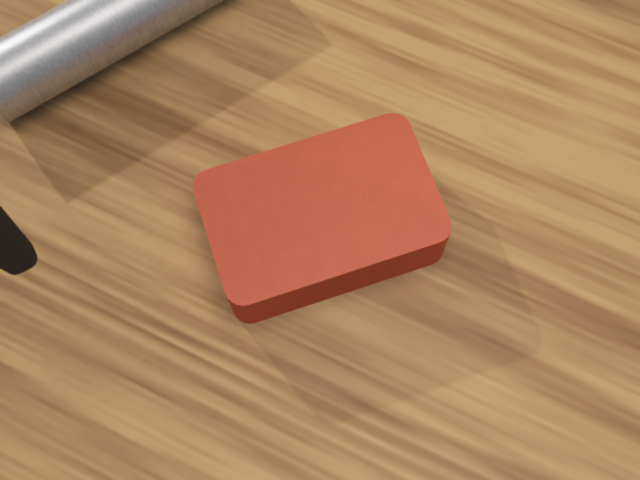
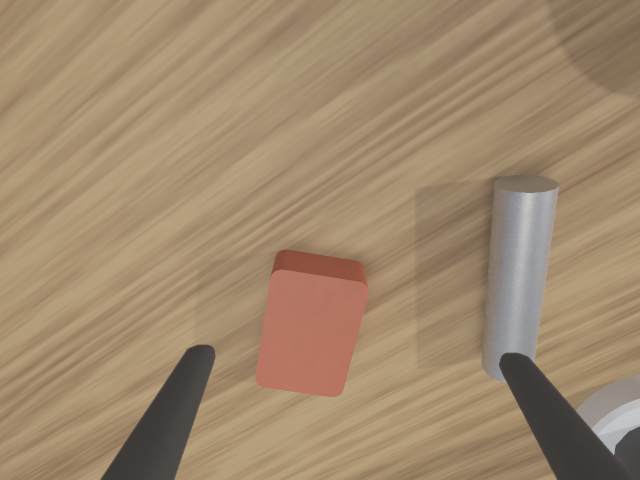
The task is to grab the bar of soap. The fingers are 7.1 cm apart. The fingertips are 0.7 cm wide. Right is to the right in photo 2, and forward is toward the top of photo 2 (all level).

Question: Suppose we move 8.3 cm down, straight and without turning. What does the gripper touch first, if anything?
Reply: Nothing

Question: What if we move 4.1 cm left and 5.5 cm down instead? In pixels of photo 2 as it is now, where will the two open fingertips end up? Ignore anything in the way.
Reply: [140, 253] and [333, 258]

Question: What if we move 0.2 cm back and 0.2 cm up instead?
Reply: [214, 365] and [500, 372]

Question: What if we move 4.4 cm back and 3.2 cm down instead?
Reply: [248, 393] and [445, 398]
